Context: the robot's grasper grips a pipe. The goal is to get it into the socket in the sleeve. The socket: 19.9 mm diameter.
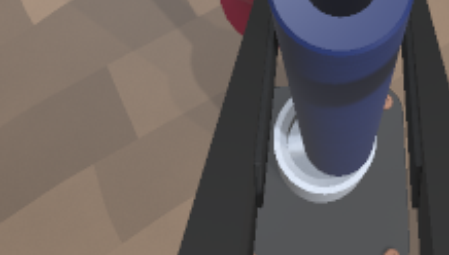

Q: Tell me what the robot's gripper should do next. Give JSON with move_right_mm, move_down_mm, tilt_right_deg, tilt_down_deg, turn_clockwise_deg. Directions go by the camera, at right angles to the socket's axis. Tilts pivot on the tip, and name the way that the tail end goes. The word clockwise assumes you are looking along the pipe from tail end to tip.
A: {"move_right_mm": -3.4, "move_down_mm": -0.5, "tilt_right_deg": 2, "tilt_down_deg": 1, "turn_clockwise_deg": 0}
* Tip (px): (338, 137)
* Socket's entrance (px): (325, 137)
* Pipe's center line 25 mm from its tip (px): (338, 122)
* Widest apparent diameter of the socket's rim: 81 px
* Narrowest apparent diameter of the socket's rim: 75 px
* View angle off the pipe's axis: 7°
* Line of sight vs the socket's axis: 7°
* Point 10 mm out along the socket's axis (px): (326, 132)

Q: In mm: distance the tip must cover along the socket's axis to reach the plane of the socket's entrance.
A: Unclear from nearly end-on: about 0 to 21 mm. A look from the side would settle it.
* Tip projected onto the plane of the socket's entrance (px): (338, 139)
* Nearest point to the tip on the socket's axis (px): (325, 135)
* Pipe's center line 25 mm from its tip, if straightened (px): (342, 124)
